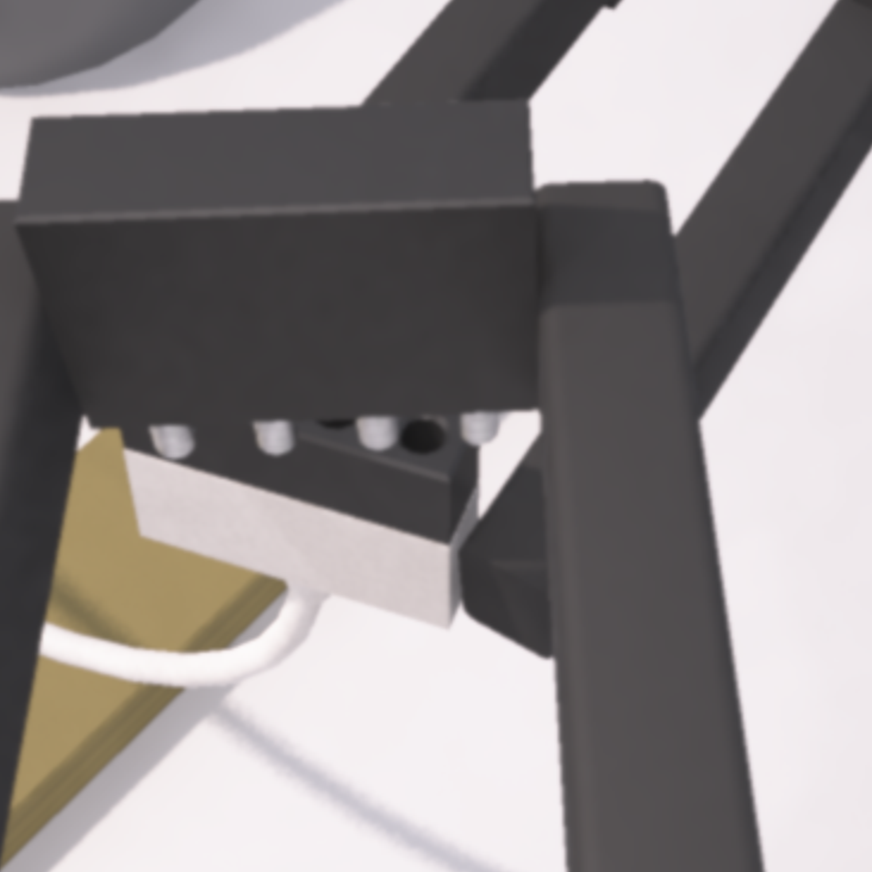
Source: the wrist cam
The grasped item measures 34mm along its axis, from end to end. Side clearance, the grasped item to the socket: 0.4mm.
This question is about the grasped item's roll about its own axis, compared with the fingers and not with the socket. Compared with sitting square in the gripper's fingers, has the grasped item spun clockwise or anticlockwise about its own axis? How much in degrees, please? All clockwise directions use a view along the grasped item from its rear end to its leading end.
0°
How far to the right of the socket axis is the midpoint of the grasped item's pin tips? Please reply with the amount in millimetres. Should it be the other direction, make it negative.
2.5
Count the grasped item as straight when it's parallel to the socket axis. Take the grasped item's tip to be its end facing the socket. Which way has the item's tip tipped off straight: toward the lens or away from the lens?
Away from the lens, by 6°.
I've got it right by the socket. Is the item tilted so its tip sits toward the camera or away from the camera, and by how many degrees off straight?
Tip away from the camera, 6°
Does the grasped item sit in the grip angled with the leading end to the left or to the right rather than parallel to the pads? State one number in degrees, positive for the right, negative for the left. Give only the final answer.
0
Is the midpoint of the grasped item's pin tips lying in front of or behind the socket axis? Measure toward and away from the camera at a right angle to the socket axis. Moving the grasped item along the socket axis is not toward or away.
in front
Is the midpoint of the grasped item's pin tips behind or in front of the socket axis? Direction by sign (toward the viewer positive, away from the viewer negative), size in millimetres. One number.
13.2
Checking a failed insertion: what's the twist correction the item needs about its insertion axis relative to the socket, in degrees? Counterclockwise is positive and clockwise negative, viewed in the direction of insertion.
-21°
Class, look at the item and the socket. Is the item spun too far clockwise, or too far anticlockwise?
anticlockwise
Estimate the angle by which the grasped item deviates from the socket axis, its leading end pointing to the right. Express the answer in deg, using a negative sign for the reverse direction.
3
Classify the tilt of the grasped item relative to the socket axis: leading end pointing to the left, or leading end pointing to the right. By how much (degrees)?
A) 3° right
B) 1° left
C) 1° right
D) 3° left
A
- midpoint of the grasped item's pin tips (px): (328, 434)
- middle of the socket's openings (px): (295, 395)
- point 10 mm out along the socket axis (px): (288, 320)
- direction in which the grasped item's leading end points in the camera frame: [-0.01, 0.61, 0.79]
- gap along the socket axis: 11.0 mm
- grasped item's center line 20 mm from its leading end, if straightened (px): (316, 261)
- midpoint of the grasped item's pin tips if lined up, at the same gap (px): (287, 313)
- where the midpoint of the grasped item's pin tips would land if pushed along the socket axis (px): (334, 515)
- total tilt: 7°
